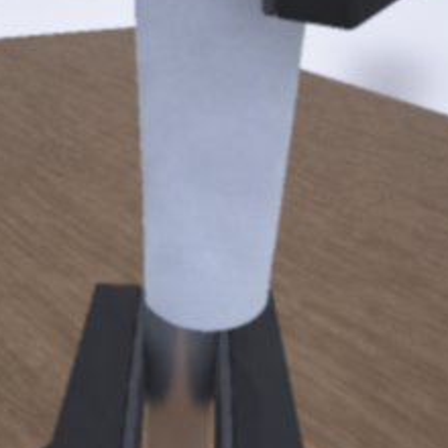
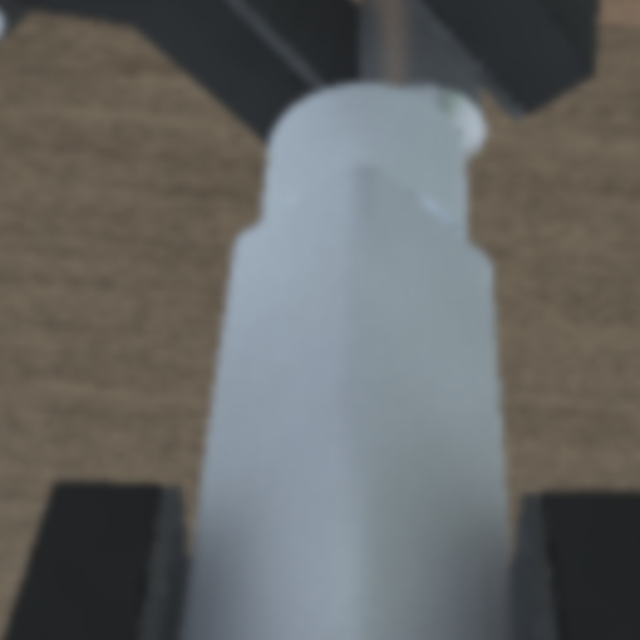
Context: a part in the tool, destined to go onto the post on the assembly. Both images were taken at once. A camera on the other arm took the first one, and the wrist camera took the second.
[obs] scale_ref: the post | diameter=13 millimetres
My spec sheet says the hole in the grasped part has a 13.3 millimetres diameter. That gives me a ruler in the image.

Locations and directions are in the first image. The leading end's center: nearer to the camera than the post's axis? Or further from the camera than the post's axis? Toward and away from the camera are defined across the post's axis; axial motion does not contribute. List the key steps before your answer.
The first image: leading end at [205, 292], post at [183, 289]
The second image: leading end at [367, 157], post at [421, 146]
Let g be the gap along the axis, d the offset away from the first image's camera, and s the offset to the right in the first image
s ≈ 3.7 mm
In the first image it looks -0.4 mm out along the axis: 0.83 g + 0.55 d - 0.01 s = -0.4
In the second image it looks -5.4 mm across the axis (right is positive): 0.62 d - 0.79 s = -5.4
Solving: g = 2.2 mm, d = -4.0 mm
Final answer: Nearer
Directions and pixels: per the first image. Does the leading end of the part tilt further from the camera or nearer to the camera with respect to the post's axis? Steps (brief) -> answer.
Leading end at [205, 292]
30 mm back along its center line: [213, 112]
If it were straight, that would be at [217, 109]
The difference has a component of 2.8 px nearer to the camera
At about 2.18 px/mm, that's 2.8 / 2.18 = 1.3 mm
Its rear end leans asin(1.3 / 30) = 2° that way, so its leading end points further from the camera
Final answer: Further
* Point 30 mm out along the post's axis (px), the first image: [190, 116]
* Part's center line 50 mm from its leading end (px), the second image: [350, 598]
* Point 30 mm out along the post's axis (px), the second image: [425, 389]
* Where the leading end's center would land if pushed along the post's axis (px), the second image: [367, 141]
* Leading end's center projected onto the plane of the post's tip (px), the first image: [205, 303]
